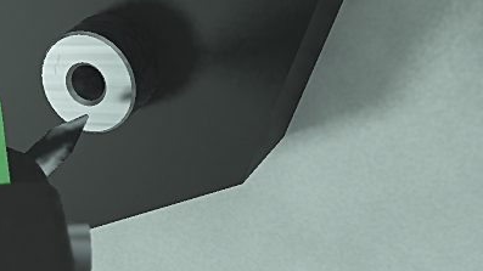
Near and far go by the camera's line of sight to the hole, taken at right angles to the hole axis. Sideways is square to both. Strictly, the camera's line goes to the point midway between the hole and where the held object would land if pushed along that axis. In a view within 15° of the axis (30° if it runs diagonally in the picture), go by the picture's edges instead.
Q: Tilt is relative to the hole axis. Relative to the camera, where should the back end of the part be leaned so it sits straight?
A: Toward the camera
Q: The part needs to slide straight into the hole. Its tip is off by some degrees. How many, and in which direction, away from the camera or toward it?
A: 10 degrees, toward the camera.
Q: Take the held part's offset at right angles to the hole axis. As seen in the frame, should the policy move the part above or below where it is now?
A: Above
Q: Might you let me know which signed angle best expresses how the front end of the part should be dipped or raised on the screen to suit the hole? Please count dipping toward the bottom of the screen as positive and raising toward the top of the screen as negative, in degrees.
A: +4°
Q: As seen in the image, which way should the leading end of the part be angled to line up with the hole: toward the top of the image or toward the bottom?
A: bottom
